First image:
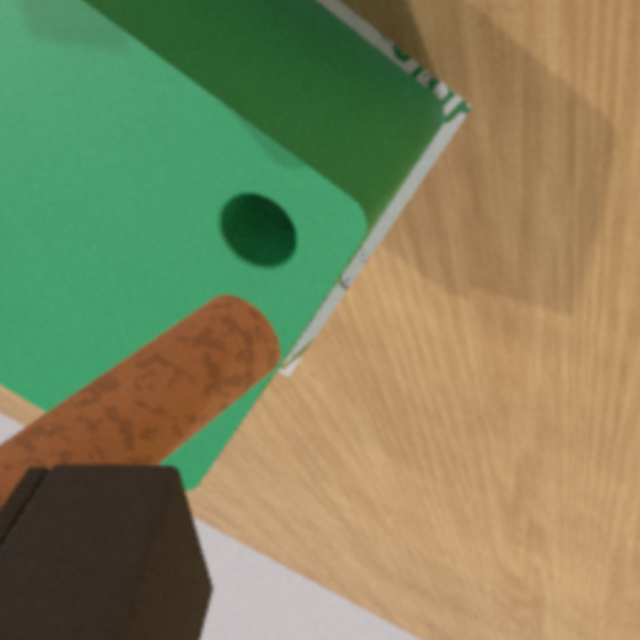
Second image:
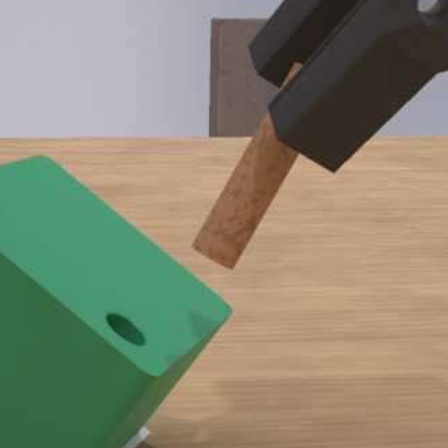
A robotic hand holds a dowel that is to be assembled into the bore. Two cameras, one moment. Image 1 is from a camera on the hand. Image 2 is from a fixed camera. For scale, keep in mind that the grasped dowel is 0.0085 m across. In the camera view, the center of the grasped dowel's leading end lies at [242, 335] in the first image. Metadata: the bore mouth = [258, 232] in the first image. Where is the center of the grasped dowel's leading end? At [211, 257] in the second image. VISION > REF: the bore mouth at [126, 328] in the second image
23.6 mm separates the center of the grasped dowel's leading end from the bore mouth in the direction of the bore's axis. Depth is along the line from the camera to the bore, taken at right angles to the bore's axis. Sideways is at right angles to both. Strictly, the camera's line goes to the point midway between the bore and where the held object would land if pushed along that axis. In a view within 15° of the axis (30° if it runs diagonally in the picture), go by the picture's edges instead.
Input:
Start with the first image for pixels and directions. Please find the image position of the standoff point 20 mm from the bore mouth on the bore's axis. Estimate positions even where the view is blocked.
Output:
[180, 316]
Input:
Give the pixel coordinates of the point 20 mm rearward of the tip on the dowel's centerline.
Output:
[87, 452]
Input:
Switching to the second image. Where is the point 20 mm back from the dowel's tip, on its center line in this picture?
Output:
[268, 158]
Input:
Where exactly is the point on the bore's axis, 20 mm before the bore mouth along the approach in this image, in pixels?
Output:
[187, 248]
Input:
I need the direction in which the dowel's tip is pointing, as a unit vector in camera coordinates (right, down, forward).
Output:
[-0.49, 0.86, 0.13]
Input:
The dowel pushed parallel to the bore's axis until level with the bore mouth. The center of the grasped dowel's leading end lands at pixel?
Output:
[137, 355]
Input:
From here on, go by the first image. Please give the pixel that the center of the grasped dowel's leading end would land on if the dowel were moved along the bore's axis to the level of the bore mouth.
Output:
[324, 231]
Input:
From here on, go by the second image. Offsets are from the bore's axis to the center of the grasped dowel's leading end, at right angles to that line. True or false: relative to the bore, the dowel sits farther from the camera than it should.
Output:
False
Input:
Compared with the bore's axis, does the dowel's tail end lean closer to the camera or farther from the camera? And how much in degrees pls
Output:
Farther, 12.7°
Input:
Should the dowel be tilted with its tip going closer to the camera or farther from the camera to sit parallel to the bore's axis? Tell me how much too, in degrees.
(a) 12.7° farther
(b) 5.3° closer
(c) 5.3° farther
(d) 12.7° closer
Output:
a
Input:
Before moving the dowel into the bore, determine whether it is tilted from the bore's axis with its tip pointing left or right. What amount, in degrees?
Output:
Right, 7.4°
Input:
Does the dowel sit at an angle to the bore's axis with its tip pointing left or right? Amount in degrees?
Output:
Right, 7.4°
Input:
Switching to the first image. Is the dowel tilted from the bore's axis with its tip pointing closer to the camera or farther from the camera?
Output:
Closer
